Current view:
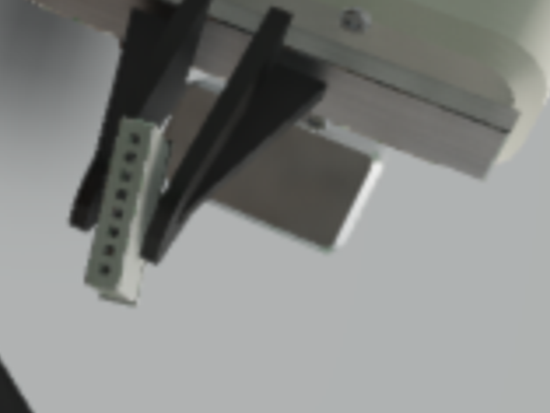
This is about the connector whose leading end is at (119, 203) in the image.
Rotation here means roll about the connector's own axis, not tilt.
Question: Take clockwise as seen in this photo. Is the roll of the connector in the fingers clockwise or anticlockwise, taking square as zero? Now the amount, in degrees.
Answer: 13 degrees anticlockwise
